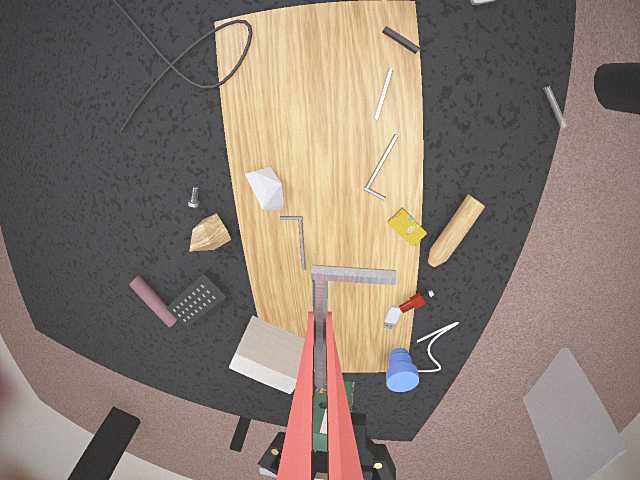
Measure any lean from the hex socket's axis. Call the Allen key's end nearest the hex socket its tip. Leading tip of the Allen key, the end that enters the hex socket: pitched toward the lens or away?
Away
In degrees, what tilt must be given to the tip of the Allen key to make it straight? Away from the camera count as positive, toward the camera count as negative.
-11°
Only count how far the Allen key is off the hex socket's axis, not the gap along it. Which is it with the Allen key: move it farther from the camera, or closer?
Move it farther from the camera, 6.5 mm.
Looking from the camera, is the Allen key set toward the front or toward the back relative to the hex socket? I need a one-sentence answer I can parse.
It is set toward the front.
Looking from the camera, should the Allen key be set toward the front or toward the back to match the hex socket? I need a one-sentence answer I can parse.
It should be set toward the back.
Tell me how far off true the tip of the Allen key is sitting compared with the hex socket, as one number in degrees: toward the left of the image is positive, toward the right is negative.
2°
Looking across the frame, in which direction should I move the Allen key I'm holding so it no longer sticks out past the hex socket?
To the right.
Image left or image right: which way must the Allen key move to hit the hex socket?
Image right
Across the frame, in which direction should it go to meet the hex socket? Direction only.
right
